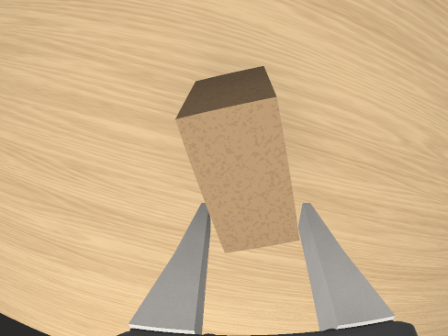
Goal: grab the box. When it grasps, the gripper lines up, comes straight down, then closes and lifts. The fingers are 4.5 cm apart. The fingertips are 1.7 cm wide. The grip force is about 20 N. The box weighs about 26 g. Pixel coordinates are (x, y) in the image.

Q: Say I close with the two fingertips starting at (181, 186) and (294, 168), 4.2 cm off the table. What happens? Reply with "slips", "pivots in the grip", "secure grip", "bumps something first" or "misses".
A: secure grip
